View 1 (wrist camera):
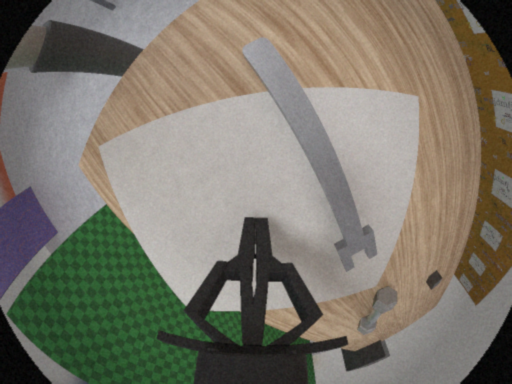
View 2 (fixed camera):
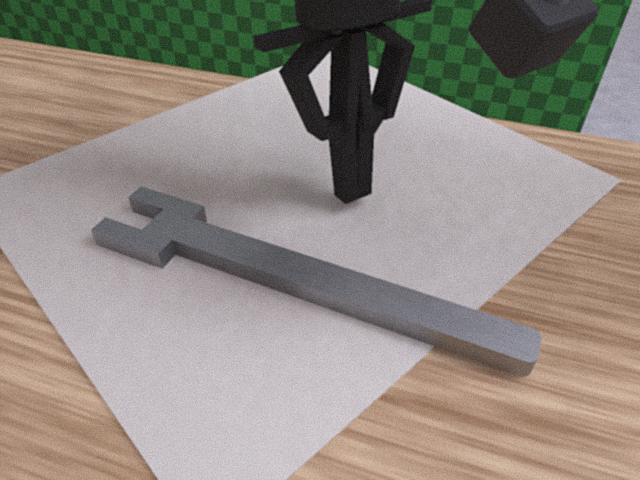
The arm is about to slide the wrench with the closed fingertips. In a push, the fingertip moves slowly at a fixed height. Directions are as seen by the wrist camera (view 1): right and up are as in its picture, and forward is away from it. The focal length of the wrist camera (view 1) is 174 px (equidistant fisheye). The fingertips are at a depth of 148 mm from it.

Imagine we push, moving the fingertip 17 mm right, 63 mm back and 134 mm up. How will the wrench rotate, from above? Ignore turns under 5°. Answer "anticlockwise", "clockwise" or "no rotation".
clockwise

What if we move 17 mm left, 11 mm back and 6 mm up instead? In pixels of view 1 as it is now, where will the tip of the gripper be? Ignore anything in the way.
[234, 217]
